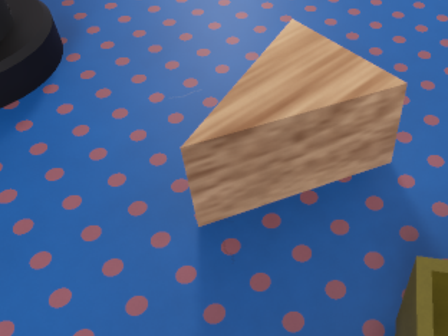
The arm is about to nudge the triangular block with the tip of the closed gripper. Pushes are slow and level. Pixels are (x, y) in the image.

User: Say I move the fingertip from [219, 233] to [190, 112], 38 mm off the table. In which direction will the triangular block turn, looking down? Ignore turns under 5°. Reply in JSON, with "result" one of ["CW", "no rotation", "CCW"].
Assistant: {"result": "CW"}
